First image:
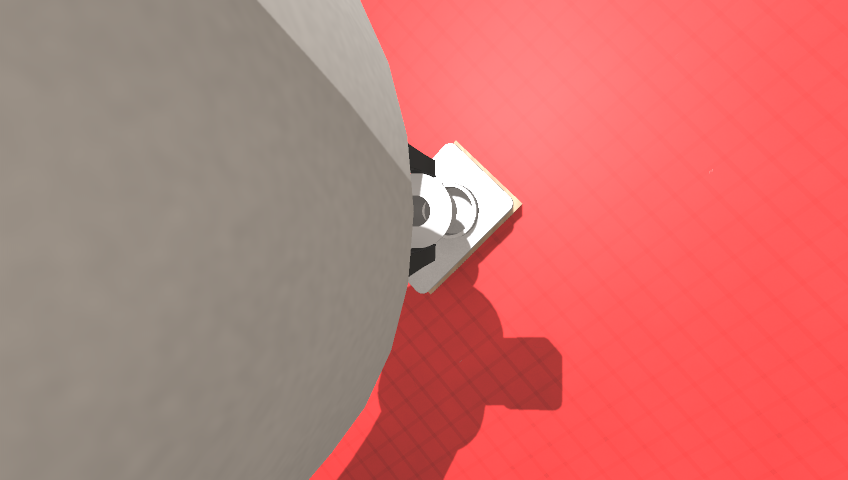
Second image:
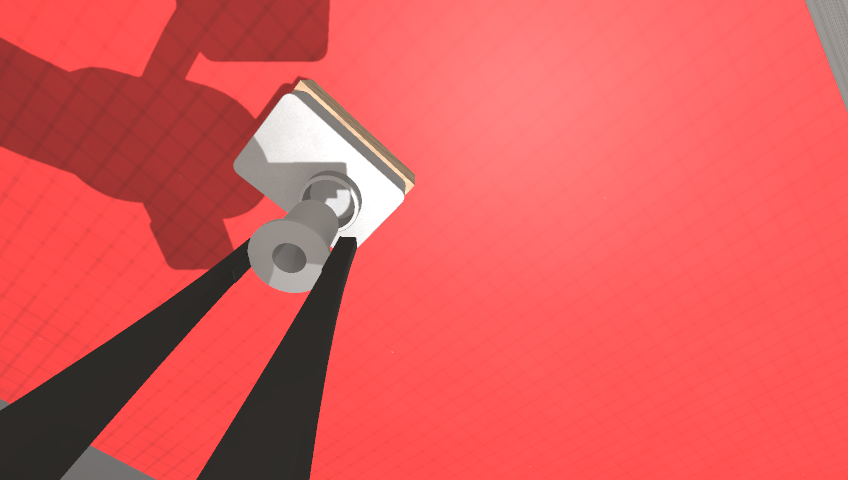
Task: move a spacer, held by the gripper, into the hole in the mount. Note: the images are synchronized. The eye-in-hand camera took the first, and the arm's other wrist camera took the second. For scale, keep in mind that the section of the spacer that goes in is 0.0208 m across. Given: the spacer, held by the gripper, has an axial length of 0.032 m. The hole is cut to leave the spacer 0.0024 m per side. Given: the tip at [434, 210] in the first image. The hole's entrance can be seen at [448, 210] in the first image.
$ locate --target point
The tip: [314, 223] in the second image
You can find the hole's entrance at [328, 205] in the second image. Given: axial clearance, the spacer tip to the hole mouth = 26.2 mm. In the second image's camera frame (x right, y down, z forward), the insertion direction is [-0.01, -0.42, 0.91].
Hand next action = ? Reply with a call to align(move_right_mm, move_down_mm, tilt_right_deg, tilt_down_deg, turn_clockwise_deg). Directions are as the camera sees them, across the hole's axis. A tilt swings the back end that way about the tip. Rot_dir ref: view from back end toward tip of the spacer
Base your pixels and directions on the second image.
align(0.0, 1.4, 0, 0, 0)
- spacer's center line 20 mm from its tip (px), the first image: [423, 211]
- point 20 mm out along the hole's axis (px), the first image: [440, 210]
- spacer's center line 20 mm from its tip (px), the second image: [299, 243]
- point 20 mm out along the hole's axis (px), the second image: [318, 220]
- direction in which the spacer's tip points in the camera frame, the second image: [-0.01, -0.42, 0.91]
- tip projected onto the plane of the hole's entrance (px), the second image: [328, 202]
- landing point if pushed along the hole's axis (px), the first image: [445, 210]
